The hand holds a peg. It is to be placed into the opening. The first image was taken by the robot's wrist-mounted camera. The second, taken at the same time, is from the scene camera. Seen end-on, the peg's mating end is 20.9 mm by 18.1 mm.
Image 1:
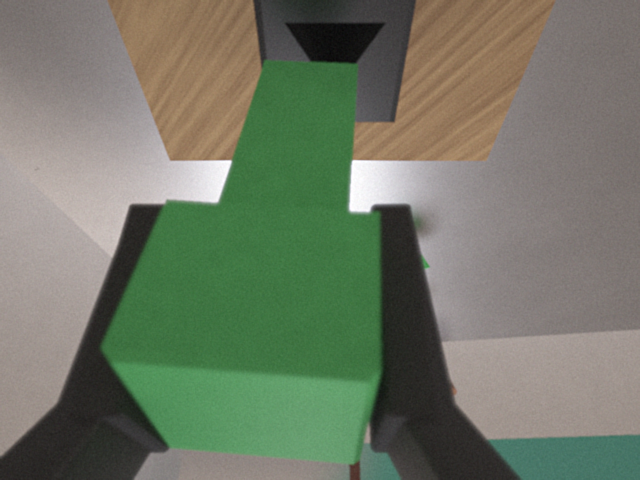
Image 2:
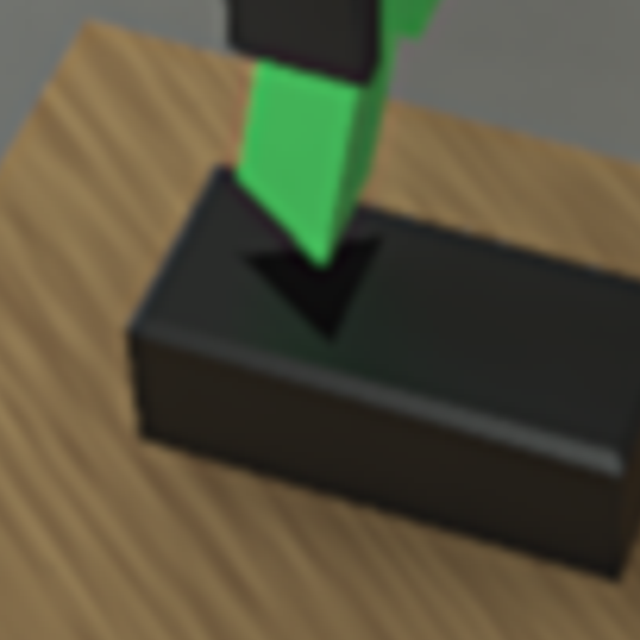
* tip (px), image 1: [311, 86]
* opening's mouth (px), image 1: [334, 49]
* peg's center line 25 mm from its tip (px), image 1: [299, 152]
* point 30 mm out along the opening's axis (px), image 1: [336, 138]
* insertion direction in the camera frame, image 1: [0.00, -0.83, 0.55]
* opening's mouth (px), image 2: [317, 278]
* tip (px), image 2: [311, 203]
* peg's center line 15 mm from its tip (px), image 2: [323, 136]
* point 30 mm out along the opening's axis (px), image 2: [309, 147]
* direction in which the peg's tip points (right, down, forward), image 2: [-0.12, 0.72, 0.68]
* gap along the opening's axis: 10.3 mm
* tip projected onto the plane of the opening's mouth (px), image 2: [313, 247]
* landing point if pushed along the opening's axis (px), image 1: [311, 59]

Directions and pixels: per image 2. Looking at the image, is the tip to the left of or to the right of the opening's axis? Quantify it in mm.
left, 0.4 mm

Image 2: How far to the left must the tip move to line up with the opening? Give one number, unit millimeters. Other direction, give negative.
-0.4

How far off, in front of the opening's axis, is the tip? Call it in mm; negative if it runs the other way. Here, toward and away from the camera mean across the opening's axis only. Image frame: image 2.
-6.1

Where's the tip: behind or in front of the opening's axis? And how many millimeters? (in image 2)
behind, 6.1 mm

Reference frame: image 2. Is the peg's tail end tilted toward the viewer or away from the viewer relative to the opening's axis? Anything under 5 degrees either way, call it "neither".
neither

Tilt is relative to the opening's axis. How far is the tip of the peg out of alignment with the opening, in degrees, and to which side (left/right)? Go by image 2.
10 degrees, left

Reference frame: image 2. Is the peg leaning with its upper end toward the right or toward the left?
Its upper end is leaning toward the right.
